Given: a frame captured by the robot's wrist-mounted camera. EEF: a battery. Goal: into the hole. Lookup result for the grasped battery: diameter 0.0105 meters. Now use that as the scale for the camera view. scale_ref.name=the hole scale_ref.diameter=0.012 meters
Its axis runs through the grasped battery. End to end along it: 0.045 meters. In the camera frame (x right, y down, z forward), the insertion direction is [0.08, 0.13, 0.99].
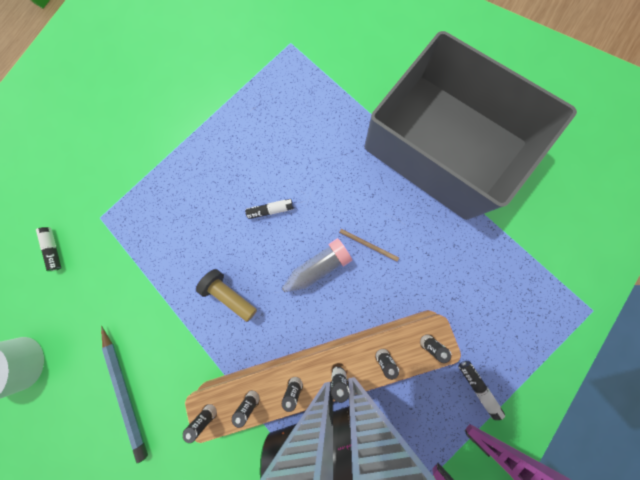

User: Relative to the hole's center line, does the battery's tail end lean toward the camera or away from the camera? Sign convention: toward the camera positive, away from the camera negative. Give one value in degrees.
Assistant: 10

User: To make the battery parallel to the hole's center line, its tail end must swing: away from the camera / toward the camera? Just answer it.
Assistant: Away

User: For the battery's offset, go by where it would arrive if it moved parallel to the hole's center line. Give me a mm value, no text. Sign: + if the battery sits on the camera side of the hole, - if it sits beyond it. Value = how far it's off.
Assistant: 1

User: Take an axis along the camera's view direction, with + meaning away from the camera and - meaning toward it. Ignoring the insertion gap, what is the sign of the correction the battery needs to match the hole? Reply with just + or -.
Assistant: +
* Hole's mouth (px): (339, 371)
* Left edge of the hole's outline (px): (331, 371)
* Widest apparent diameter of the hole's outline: 17 px
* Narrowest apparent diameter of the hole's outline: 15 px
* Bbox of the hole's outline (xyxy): [331, 363, 346, 379]
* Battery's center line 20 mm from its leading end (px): (339, 381)
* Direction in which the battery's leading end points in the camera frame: [0.07, 0.30, 0.95]
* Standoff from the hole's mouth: 9 mm
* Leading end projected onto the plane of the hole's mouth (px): (338, 369)
